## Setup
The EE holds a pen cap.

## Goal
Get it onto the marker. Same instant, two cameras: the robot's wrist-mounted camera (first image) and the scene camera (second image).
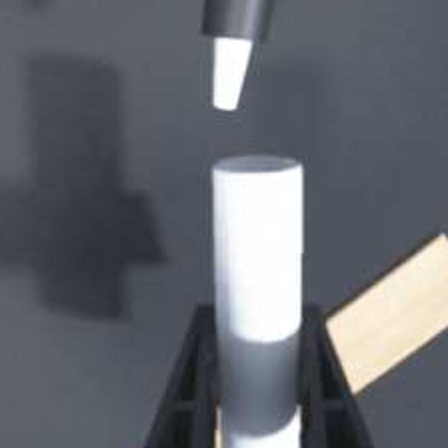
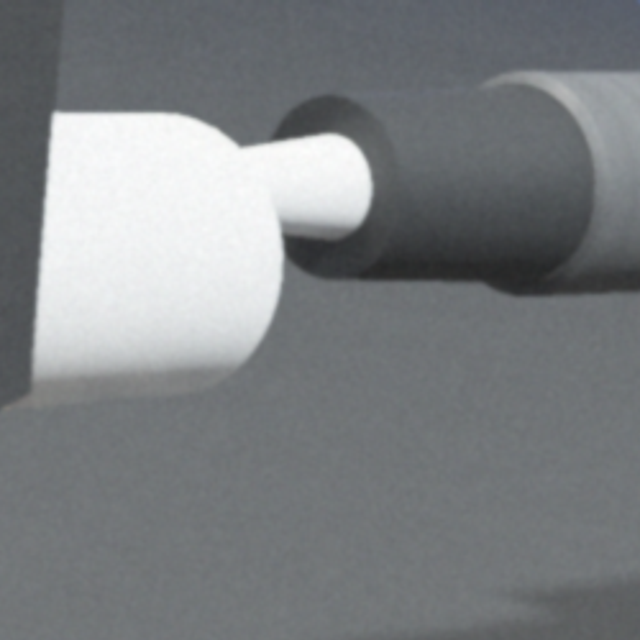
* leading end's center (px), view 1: (257, 164)
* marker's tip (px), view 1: (224, 105)
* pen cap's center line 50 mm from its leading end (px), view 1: (258, 438)
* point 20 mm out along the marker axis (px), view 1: (207, 228)
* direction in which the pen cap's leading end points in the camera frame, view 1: [0.00, -0.97, -0.26]
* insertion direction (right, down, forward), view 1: [0.14, -0.95, -0.28]
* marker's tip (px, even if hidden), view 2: (197, 189)
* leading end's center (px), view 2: (166, 256)
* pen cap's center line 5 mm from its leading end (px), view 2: (109, 258)
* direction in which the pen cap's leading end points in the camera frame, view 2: [0.45, -0.11, 0.89]
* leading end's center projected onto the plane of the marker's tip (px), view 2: (285, 252)
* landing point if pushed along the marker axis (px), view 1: (265, 109)
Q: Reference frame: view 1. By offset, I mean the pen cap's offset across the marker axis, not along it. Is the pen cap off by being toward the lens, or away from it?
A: Away from the lens, 2.4 mm.
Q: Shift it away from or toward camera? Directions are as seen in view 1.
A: Toward
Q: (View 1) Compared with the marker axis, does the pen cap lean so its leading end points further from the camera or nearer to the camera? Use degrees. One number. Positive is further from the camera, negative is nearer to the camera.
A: 1
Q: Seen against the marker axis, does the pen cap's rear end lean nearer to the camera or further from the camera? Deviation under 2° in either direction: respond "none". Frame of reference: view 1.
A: none
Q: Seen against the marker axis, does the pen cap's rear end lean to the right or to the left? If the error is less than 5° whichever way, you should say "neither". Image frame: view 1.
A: right
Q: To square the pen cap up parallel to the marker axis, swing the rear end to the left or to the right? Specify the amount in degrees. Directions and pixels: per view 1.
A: left, 9°
